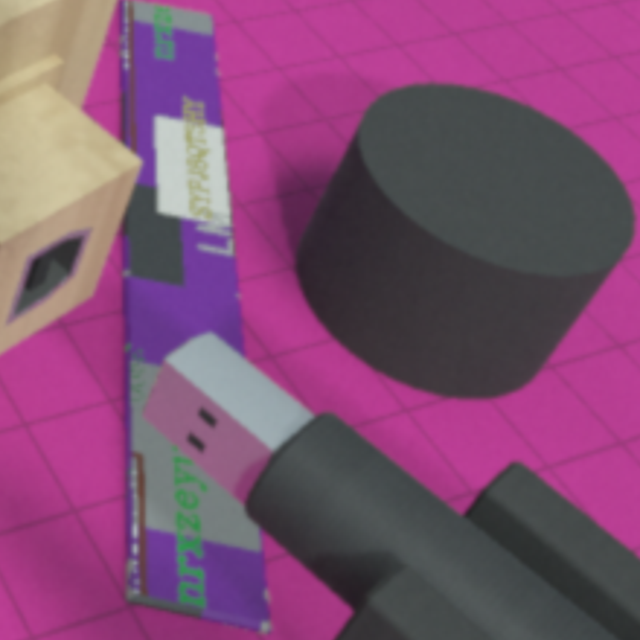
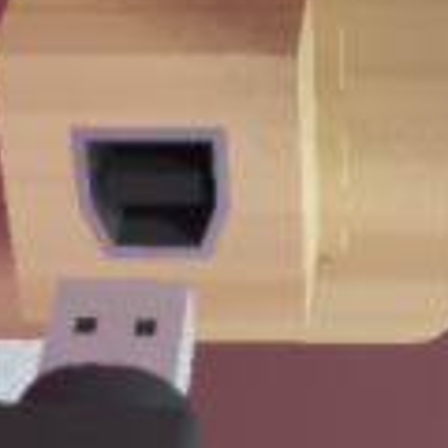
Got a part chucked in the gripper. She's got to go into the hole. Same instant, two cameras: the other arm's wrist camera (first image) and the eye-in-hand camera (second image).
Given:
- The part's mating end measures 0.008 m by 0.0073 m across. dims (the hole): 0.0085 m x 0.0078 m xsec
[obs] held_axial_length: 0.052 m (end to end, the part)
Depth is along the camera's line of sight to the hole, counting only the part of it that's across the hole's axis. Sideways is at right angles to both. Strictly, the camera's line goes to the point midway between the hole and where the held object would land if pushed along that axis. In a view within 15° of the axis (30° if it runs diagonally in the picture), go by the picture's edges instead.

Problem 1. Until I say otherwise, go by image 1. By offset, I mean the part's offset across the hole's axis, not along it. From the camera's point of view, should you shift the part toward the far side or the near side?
The near side
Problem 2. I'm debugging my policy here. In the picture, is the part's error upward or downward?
Upward
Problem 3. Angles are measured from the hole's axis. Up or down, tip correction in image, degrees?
Up 2°
